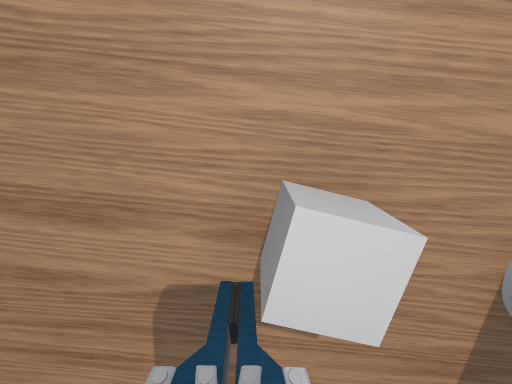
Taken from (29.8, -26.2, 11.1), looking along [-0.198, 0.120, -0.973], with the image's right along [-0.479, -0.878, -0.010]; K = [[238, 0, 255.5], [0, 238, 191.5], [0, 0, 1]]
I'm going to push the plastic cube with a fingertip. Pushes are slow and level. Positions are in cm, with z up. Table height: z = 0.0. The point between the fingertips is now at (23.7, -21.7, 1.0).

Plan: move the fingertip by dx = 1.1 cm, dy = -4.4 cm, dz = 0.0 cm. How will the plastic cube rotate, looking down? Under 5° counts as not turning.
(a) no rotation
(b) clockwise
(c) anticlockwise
b

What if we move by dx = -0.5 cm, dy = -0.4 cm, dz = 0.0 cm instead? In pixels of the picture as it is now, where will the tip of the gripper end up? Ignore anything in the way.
(249, 297)

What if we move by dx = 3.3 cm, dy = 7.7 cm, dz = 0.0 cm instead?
(70, 305)

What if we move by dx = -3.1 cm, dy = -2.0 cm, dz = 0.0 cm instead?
(302, 324)

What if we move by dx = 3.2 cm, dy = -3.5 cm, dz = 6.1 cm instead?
(287, 295)

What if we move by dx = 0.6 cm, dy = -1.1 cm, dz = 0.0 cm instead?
(251, 273)
